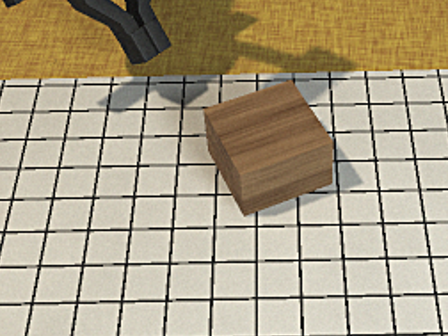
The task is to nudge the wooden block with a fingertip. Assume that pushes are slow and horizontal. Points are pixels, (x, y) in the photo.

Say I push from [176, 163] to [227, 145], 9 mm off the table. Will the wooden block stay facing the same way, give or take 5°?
No.
